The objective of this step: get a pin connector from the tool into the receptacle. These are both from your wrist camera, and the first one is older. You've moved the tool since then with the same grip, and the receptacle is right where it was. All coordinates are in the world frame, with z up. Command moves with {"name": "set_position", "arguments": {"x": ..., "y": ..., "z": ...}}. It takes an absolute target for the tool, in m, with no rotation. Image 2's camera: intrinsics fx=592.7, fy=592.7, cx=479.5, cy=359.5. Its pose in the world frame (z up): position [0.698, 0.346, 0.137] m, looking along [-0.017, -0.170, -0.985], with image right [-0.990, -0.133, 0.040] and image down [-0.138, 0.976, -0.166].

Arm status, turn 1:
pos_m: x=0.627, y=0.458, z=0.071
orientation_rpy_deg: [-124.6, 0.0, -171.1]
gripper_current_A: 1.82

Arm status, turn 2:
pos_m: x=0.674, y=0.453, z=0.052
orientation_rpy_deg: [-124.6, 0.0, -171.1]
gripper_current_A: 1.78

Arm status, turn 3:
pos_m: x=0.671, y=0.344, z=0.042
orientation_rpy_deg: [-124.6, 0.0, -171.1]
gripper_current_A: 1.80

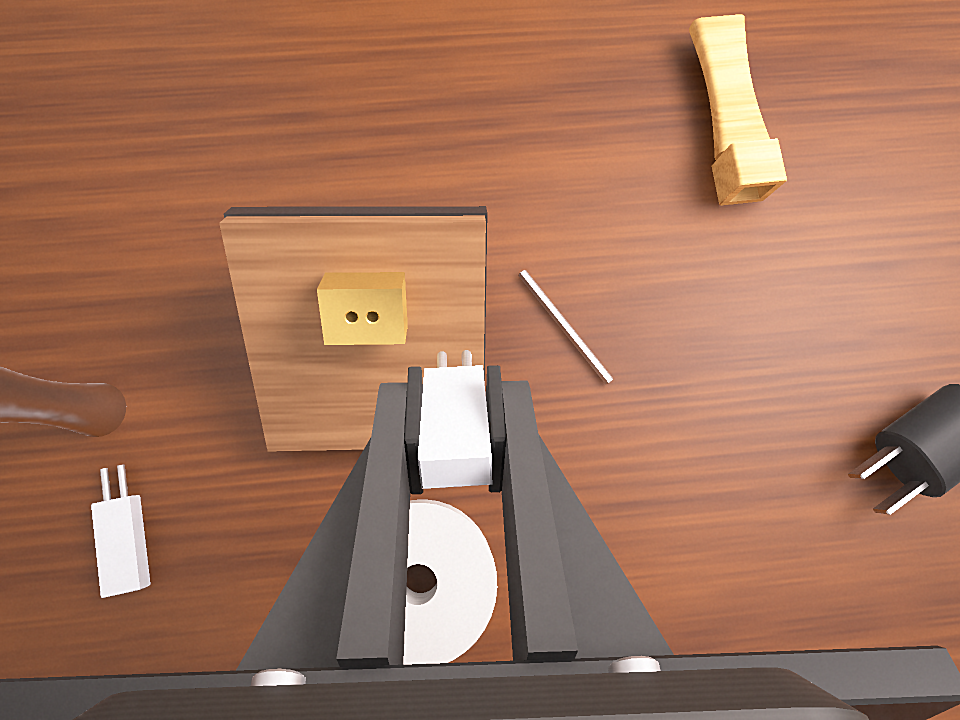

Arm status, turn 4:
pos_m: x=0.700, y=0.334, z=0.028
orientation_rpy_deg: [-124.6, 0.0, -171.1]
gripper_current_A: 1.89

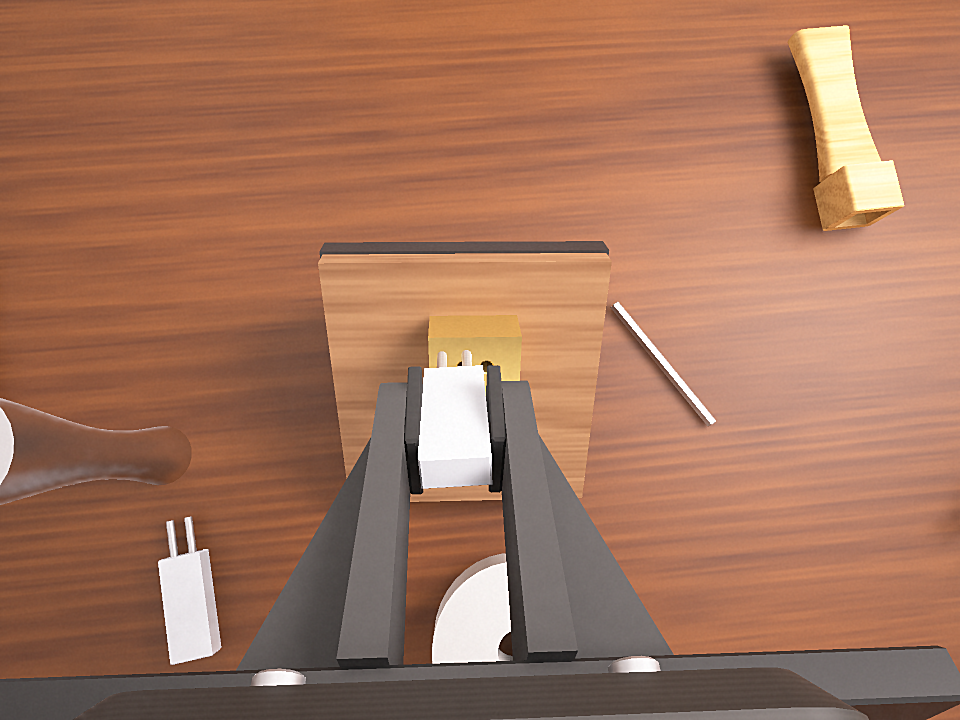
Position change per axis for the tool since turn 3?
x=0.029, y=-0.010, z=-0.014

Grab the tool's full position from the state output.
x=0.700, y=0.334, z=0.028

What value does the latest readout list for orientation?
[-124.6, 0.0, -171.1]
